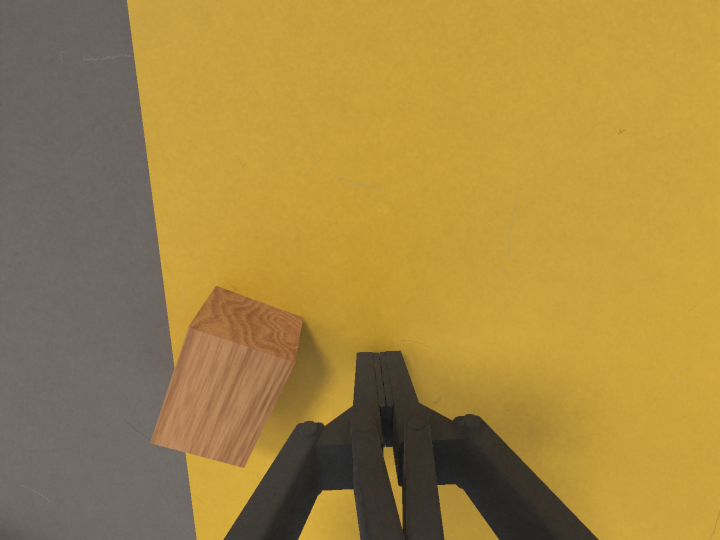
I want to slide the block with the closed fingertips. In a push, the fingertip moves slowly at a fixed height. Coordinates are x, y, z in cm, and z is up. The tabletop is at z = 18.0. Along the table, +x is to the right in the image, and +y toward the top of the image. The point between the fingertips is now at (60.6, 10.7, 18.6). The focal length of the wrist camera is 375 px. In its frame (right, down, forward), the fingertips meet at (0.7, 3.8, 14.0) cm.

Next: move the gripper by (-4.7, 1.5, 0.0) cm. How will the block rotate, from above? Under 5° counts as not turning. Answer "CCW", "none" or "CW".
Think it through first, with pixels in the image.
The push goes from (378, 371) to (247, 340).
In the image, it goes mostly left.
The center of mass is at (230, 377). Projected to the push's height, it's at (235, 365).
The push's line passes above the center of mass.
Pushing left, above the center of mass, turns it counterclockwise.
Answer: CCW

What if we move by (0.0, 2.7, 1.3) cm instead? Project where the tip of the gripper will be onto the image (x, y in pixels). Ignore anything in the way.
(384, 329)

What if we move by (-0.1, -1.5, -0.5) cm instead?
(374, 394)

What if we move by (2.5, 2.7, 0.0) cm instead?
(453, 306)
